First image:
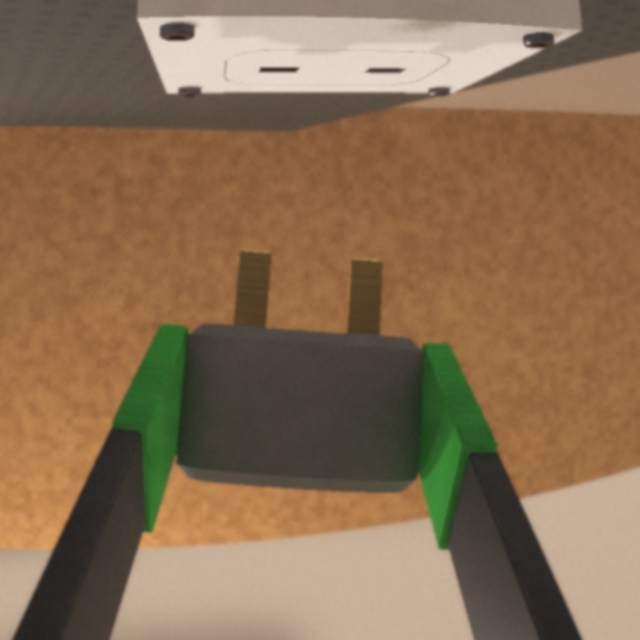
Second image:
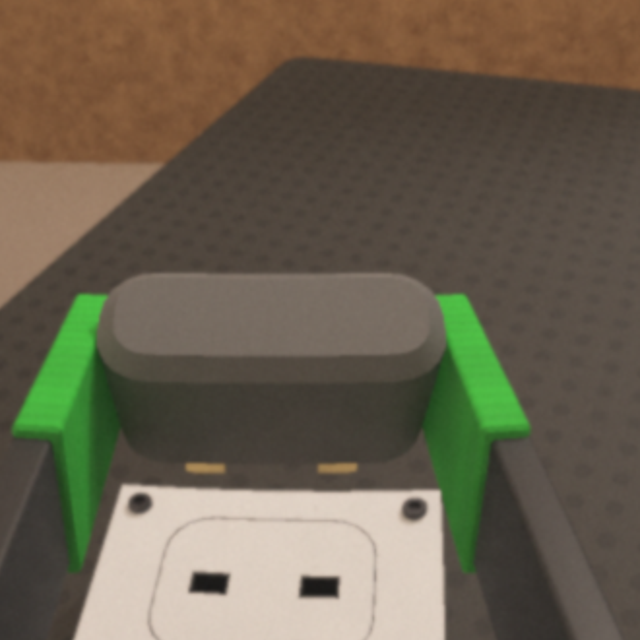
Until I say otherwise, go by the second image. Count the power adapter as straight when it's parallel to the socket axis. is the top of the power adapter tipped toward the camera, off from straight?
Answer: yes
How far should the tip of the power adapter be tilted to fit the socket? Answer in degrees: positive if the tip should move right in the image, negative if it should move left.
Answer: +3°
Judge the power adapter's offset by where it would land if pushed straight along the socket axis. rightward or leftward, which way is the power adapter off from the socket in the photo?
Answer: rightward
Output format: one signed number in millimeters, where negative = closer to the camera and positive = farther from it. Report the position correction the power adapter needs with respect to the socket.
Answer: 0.8
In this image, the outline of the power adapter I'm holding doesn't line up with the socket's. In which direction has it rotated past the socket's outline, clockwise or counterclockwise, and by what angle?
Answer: Counterclockwise, 6°.
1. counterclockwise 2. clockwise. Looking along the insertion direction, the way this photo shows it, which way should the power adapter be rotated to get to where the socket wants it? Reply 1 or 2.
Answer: 2
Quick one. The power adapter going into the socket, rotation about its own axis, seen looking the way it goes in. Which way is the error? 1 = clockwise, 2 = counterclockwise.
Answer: 2
